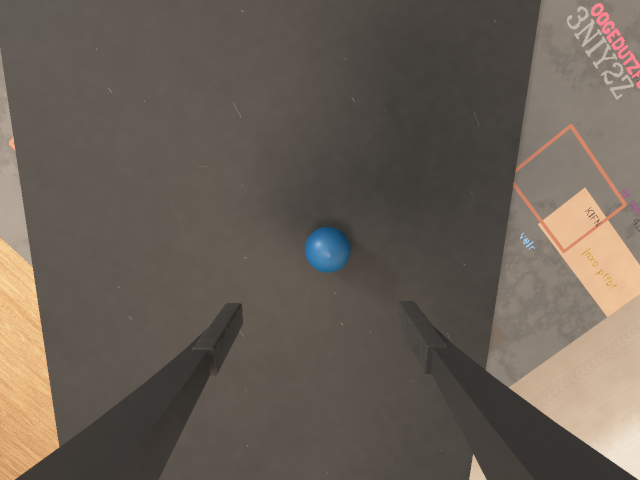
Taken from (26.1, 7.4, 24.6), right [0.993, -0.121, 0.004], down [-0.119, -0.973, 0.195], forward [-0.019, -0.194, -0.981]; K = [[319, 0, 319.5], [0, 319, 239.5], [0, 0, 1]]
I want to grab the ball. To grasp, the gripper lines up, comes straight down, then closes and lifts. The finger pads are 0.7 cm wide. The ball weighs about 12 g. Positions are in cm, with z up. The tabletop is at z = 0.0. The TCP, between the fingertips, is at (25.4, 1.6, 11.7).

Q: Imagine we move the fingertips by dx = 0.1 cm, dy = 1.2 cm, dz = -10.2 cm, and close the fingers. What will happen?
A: It's held firmly, and lifts cleanly.

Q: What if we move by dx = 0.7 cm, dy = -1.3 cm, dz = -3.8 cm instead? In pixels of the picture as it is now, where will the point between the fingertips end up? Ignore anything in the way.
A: (335, 304)

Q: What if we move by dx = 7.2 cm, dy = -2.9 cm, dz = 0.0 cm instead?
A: (487, 353)

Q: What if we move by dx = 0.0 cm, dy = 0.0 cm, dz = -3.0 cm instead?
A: (319, 288)

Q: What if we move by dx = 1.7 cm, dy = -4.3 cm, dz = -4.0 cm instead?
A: (358, 349)

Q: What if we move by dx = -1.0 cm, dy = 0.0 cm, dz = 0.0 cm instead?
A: (298, 315)

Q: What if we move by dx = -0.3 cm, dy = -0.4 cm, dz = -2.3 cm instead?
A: (314, 302)

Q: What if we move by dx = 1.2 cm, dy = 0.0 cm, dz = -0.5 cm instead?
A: (346, 305)

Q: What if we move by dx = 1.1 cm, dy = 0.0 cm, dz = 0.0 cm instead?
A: (345, 310)
